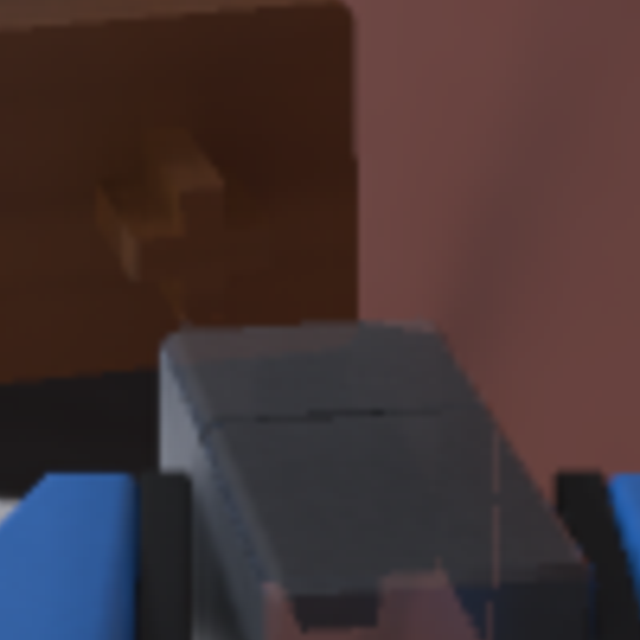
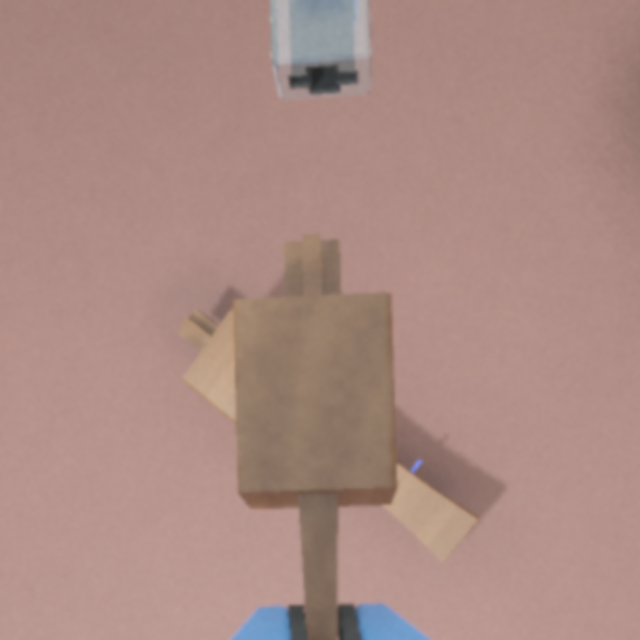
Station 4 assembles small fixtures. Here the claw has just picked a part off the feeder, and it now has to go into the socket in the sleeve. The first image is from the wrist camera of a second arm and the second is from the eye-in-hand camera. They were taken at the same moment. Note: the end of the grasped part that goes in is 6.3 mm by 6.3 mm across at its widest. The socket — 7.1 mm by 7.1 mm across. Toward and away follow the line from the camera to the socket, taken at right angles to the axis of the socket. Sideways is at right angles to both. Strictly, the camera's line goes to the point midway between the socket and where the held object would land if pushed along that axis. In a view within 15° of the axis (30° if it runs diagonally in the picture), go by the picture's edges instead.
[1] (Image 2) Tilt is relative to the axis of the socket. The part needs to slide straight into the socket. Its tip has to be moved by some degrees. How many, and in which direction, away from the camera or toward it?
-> 3 degrees, toward the camera.
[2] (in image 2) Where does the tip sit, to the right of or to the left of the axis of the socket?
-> Left
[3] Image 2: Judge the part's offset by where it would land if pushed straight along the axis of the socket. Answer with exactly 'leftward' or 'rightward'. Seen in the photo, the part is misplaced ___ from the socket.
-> leftward
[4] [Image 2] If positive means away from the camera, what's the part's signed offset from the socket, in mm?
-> -0.7 mm
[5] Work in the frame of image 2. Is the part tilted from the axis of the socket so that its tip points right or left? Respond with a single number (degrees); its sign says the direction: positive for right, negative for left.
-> 0
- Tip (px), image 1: [204, 254]
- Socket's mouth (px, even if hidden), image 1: [299, 453]
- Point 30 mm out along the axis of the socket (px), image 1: [182, 210]
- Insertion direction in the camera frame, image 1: [0.15, 0.36, -0.92]
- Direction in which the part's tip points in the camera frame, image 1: [0.21, 0.35, -0.91]
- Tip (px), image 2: [312, 243]
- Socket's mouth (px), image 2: [323, 80]
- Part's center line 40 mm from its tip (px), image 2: [321, 597]
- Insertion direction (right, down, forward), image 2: [-0.03, -1.00, 0.00]
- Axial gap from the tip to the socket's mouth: 18.6 mm
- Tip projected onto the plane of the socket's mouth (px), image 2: [307, 78]
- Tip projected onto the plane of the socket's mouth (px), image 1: [279, 410]
